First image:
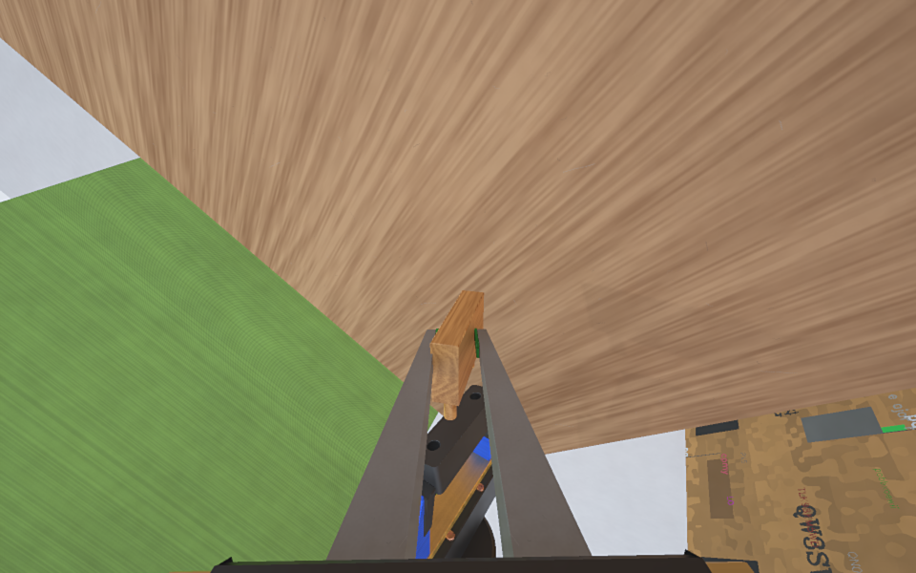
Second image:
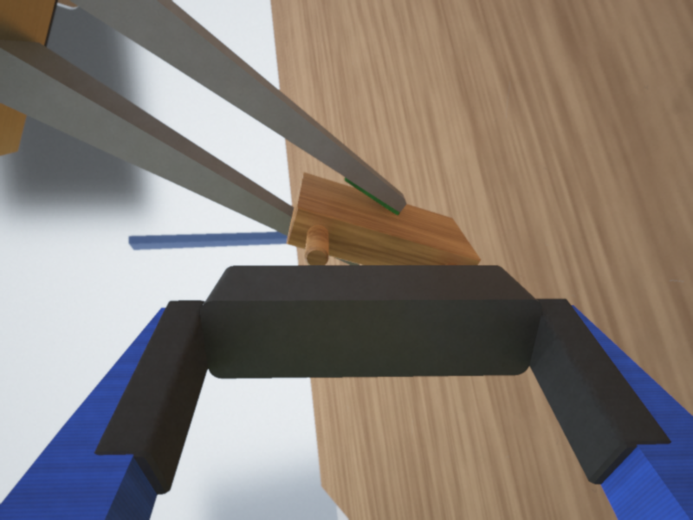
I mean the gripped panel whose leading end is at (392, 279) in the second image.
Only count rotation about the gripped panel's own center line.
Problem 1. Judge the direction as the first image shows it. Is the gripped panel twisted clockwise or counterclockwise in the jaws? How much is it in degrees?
15.0° clockwise
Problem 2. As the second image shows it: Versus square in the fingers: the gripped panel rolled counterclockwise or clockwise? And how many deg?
15.0° counterclockwise
